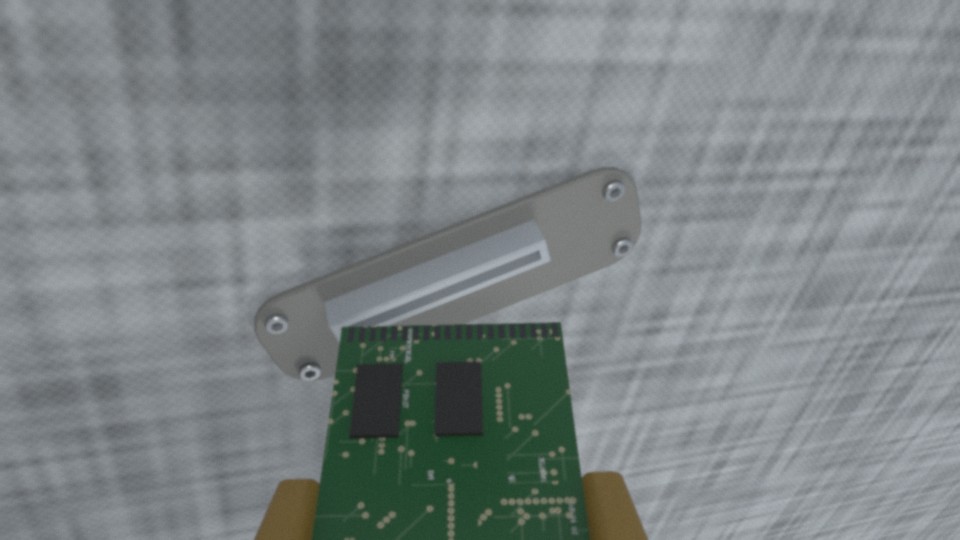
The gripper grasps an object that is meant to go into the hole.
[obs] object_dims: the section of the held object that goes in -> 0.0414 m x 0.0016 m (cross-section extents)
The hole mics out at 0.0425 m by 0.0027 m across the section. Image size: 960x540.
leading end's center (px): [451, 326]
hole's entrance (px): [442, 293]
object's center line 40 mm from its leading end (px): [451, 525]
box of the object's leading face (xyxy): [342, 321, 559, 331]
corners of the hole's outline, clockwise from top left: [340, 329], [539, 250], [541, 259], [345, 337]
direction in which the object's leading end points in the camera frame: [-0.02, -0.70, 0.71]
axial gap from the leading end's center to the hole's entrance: 10 mm
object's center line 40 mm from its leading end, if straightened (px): [519, 510]
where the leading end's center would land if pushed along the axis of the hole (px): [438, 291]

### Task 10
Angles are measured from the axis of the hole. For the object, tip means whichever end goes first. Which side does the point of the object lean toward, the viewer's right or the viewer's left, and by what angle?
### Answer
The viewer's right, 15.2°

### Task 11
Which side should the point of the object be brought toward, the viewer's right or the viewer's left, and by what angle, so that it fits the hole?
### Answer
The viewer's left, 15.2°

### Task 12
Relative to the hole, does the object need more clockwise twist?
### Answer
No.

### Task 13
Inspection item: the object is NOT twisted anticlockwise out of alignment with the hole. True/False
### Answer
True

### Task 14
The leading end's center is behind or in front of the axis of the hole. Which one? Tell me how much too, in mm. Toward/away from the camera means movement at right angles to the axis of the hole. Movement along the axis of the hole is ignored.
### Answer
in front, 1 mm

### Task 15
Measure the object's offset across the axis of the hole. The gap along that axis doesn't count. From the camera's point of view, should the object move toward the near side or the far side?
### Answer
Toward the far side.
